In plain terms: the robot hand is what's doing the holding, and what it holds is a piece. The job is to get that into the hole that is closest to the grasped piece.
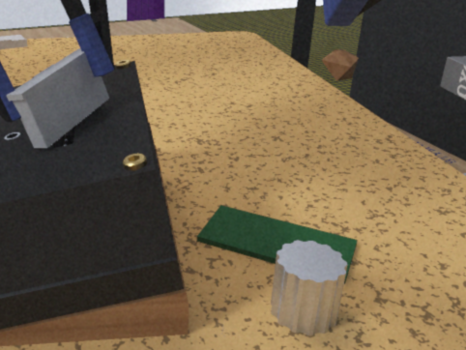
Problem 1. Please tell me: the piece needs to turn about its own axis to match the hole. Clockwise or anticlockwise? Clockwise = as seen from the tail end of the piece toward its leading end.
anticlockwise
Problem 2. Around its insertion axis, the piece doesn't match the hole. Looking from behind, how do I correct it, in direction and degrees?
Counter-clockwise by 37°
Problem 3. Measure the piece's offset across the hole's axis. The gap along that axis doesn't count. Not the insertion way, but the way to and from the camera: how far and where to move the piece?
5 mm farther from the camera
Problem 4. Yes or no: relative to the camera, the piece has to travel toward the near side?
No
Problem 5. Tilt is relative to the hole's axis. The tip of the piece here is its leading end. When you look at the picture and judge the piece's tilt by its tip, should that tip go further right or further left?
The tip should go further left.
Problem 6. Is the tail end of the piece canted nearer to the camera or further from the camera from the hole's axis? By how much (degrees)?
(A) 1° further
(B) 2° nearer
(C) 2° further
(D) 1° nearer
C
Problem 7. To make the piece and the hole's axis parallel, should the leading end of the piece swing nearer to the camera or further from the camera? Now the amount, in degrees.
further, 2°
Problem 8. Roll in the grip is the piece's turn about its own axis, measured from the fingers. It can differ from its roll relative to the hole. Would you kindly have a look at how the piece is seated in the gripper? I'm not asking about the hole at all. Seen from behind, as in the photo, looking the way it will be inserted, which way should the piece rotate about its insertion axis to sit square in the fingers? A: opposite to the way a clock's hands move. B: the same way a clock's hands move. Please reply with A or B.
B
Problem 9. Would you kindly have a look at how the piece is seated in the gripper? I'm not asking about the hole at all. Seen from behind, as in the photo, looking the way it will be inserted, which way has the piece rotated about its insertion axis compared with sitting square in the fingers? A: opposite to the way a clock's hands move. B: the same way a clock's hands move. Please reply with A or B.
A
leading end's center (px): [74, 122]
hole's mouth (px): [66, 124]
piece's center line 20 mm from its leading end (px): [52, 70]
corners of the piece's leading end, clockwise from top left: [33, 148], [96, 99], [110, 98], [47, 148]
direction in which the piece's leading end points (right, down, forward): [0.30, 0.86, 0.42]
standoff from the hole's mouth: 2 mm
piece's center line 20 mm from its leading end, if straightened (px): [58, 68]
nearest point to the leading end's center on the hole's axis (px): [64, 119]
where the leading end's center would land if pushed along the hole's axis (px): [75, 127]
